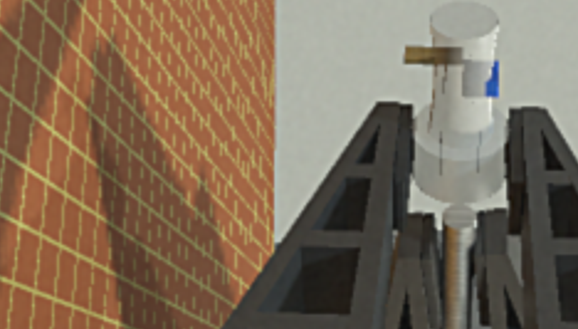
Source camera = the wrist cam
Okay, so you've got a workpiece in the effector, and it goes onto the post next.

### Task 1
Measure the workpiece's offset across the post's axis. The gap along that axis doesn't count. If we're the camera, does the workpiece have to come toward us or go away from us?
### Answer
away from us

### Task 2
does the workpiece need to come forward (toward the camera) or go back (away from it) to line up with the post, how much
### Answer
back, 2.7 mm
